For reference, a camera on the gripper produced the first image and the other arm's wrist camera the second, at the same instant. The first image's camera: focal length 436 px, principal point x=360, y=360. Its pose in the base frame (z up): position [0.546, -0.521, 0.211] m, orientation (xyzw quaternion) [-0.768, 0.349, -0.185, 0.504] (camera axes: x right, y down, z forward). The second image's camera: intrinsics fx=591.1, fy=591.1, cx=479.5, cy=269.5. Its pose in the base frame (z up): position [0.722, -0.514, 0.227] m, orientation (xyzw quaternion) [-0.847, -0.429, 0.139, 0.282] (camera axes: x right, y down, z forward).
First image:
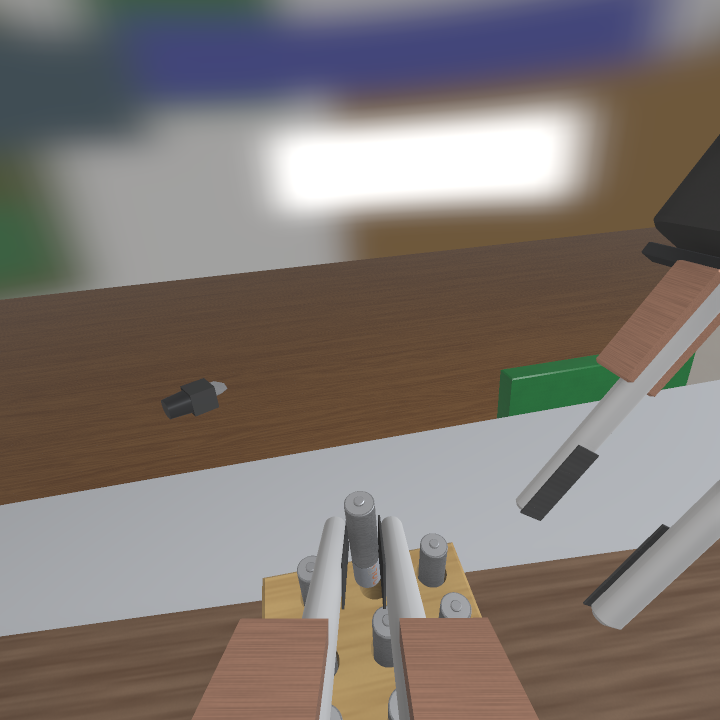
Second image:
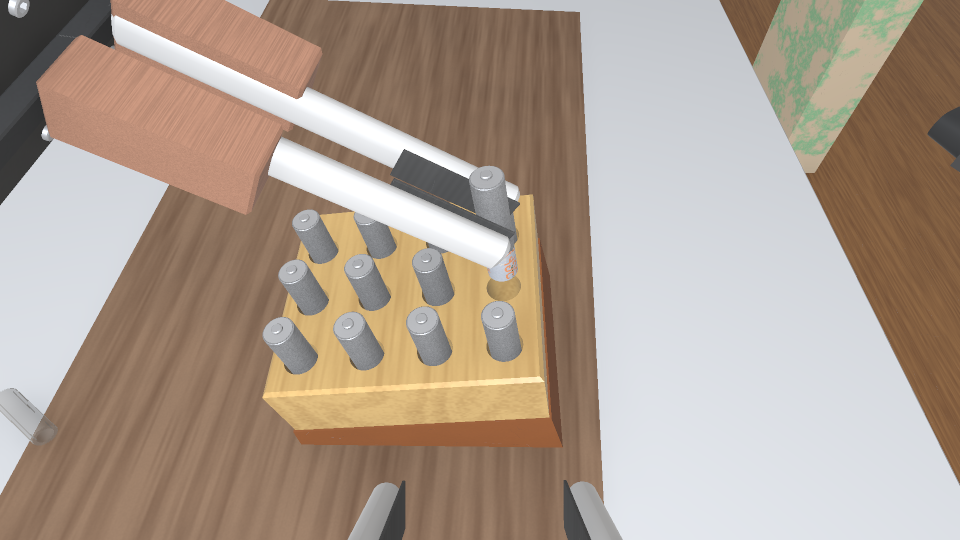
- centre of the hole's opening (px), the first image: x=374, y=584
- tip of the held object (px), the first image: x=367, y=575
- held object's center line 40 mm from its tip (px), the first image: x=360, y=510
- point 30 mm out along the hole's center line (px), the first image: x=372, y=538
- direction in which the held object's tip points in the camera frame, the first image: [0.07, 0.83, 0.55]
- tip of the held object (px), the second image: x=502, y=270
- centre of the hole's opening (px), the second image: x=503, y=286
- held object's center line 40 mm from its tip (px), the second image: x=488, y=186
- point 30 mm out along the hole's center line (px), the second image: x=492, y=232
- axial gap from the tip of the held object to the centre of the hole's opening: 6 mm
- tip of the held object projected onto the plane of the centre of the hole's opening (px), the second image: x=505, y=280
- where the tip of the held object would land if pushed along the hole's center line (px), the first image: x=368, y=584
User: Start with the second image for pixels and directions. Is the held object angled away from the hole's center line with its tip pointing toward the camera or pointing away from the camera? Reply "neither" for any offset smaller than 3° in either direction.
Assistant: neither
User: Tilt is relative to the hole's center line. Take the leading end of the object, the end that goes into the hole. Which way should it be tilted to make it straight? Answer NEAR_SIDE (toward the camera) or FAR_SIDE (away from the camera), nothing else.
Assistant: FAR_SIDE
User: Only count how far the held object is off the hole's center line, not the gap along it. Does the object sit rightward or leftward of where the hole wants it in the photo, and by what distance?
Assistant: Rightward, 1 mm
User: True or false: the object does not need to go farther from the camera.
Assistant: True
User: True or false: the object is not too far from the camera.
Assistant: False
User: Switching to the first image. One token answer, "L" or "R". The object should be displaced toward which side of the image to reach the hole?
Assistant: R
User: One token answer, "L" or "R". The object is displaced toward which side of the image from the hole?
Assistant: L
